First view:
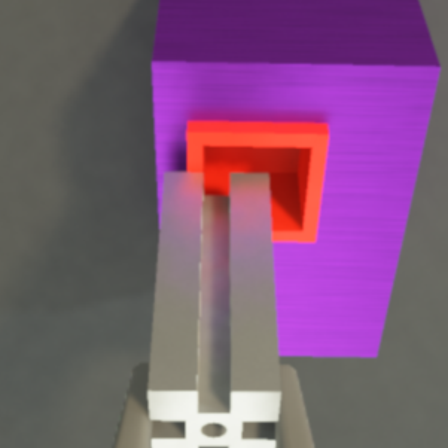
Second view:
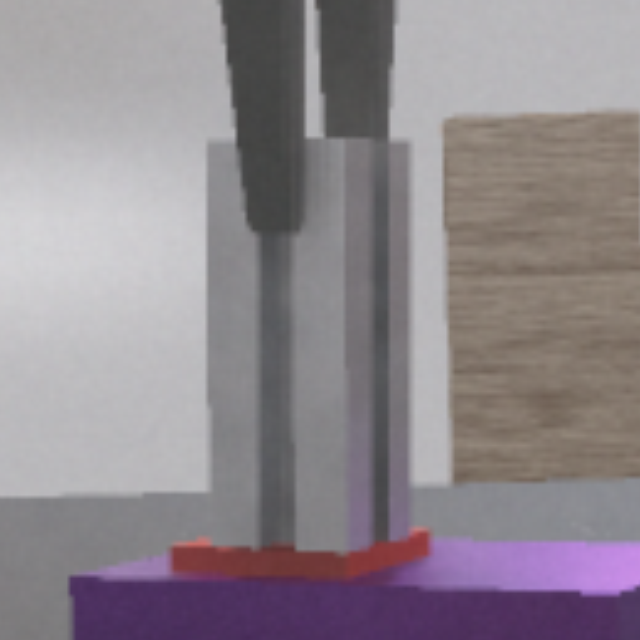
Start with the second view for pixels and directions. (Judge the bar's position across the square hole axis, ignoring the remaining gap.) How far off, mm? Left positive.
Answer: -1.3 mm
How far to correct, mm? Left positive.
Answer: 1.3 mm
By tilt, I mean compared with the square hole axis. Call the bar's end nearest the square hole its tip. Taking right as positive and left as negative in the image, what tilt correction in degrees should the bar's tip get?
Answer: 2°
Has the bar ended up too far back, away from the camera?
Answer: No
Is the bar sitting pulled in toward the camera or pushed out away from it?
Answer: Pulled in toward the camera, 9.2 mm.
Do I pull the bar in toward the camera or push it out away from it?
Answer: Push it out away from the camera, 9.2 mm.
